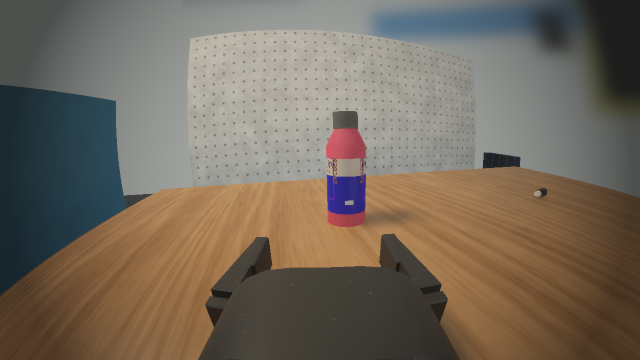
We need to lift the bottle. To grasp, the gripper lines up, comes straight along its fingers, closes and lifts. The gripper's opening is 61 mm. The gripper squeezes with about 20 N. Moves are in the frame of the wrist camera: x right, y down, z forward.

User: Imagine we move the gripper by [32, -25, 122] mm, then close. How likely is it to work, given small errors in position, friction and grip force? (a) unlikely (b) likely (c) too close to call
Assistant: a

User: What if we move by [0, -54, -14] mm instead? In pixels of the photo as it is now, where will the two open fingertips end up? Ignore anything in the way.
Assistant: [263, 150] and [389, 147]

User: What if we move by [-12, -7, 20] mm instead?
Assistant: [258, 231] and [353, 230]
